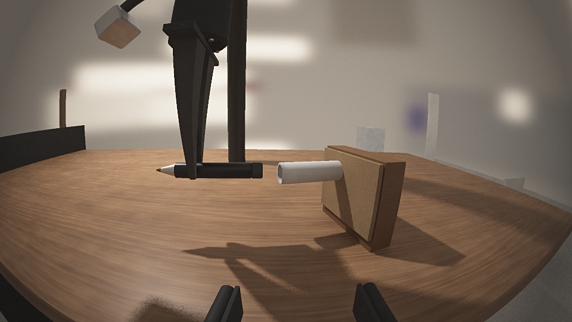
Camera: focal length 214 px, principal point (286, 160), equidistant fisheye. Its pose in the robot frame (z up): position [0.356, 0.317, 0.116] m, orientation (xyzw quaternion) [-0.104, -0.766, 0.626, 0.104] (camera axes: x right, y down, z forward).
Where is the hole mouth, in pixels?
(279, 173)
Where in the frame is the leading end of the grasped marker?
(262, 170)
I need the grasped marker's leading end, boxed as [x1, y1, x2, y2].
[262, 163, 262, 177]
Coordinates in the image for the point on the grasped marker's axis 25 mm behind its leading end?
(236, 170)
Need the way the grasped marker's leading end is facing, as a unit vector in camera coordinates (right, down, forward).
[0.99, 0.00, 0.15]
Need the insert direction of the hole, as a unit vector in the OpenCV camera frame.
[0.96, -0.03, 0.29]
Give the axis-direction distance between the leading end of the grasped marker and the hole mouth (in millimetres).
17
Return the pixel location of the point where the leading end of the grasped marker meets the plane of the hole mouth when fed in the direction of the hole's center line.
(280, 169)
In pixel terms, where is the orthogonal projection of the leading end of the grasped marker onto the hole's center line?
(262, 174)
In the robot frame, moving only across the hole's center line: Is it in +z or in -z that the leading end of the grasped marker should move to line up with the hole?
-z
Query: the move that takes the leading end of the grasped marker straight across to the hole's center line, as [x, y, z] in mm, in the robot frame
[0.0, -1.5, -4.0]
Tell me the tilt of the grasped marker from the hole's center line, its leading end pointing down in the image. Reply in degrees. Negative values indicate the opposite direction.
2
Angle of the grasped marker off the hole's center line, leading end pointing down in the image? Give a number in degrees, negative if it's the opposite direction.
2
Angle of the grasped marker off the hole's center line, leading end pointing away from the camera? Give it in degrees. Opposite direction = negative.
-8
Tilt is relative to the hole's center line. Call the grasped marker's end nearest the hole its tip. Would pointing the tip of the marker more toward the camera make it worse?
Yes
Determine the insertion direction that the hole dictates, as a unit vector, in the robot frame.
[-1.00, 0.00, 0.00]
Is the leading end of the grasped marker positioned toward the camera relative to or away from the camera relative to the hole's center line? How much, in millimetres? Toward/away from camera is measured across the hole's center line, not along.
Hard to tell from this view: probably between 10 mm toward and 6 mm away. I'd look again from closer, or from another side.
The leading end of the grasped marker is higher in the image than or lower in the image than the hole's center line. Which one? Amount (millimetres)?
4 mm higher
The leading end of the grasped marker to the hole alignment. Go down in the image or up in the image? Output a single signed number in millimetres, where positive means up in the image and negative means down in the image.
-4
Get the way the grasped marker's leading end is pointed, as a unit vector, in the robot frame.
[-0.99, 0.14, 0.00]
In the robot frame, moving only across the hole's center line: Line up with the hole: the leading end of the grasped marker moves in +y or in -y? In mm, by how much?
Can't tell exactly from this view: somewhere between 3 mm -y and 9 mm +y. A closer look or another angle would help.
